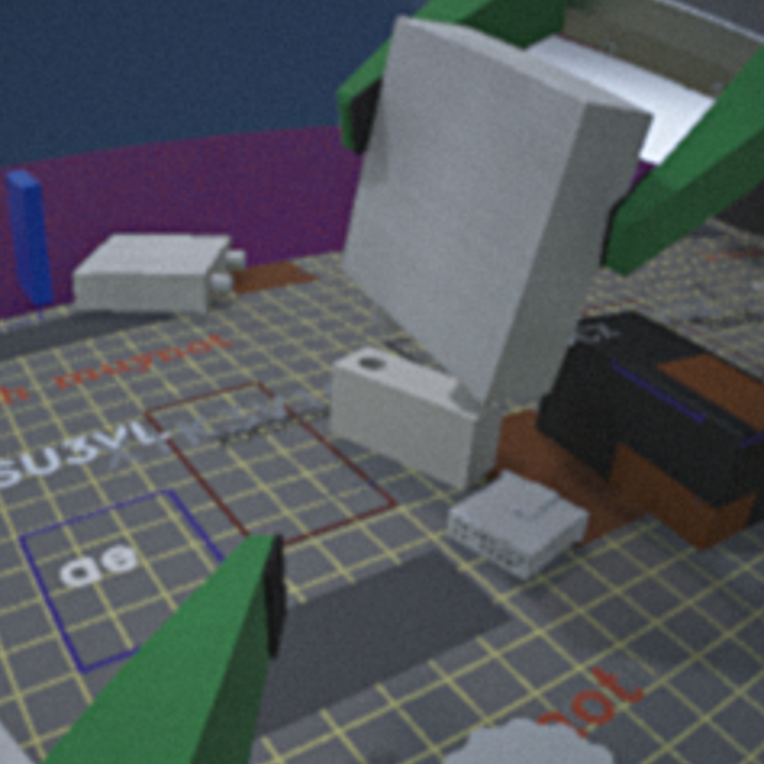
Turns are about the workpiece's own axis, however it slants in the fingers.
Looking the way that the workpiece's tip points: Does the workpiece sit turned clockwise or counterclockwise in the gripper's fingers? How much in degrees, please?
Clockwise, 21°
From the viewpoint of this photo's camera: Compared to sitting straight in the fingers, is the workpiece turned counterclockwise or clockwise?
Clockwise
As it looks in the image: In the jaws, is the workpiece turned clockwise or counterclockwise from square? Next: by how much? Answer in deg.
Clockwise, 21°
